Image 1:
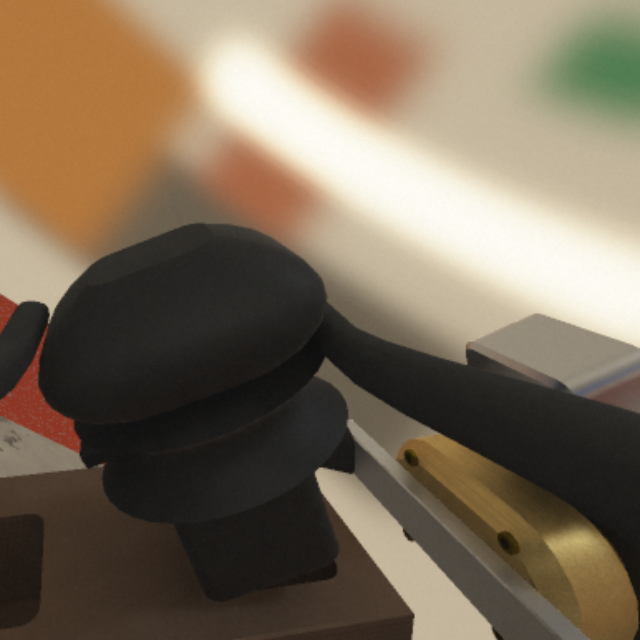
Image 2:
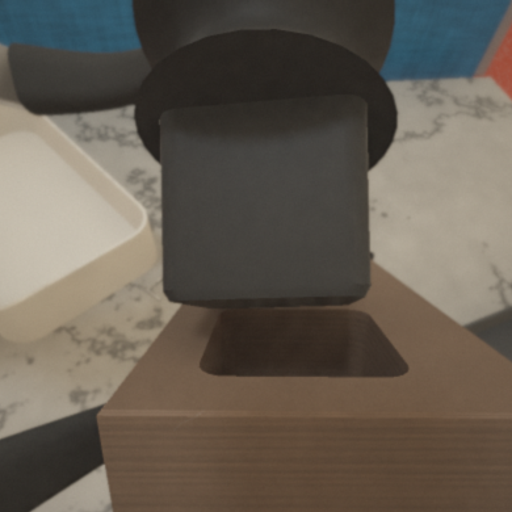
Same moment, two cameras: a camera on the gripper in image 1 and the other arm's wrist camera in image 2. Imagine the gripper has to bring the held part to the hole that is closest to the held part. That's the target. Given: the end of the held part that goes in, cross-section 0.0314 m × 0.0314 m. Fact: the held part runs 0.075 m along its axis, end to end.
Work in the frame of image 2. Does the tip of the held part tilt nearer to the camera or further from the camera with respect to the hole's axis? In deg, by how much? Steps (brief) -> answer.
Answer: If it were straight, the held part would be seen about 73° from end-on
It's seen about 93° from end-on
Its back end leans 93 - 73 = 20° further from the camera, so its tip points nearer to the camera
Final answer: 20° nearer
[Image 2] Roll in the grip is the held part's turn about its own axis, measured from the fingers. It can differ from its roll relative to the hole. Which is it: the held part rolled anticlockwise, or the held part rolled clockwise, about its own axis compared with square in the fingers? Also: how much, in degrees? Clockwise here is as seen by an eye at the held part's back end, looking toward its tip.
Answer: 3° anticlockwise
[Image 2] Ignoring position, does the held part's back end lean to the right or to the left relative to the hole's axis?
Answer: Left
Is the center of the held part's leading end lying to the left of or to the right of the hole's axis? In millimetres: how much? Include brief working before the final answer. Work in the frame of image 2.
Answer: Tip at (272, 303), hole at (298, 335)
Gap along the axis ≈ 5.8 mm
Pushed straight in, it lands at (272, 333)
Its miss has a component of 26.0 px to the left
Scale that way ≈ 5.39 px/mm
Offset = 26.0 / 5.39 = 4.8 mm
Final answer: 4.8 mm left
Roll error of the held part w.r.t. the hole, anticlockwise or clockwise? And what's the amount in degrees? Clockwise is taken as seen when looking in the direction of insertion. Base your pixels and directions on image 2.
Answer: 6° clockwise
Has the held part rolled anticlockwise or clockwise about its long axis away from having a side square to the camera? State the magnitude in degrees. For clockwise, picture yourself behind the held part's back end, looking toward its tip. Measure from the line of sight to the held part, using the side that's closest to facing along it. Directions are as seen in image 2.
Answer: 5° clockwise
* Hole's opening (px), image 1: (250, 532)
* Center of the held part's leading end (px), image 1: (255, 526)
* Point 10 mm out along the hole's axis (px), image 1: (251, 497)
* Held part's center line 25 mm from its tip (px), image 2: (269, 167)
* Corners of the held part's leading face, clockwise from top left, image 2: (161, 301), (369, 295), (347, 305), (212, 309)
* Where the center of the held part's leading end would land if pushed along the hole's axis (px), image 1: (254, 547)
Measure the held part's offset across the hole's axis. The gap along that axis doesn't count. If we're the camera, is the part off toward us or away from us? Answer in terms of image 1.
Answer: toward us
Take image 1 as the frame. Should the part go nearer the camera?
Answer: No
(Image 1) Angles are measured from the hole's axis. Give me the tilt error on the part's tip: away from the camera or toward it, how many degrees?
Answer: Away from the camera, 10°
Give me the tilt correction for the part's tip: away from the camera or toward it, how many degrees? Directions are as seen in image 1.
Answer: Toward the camera, 10°
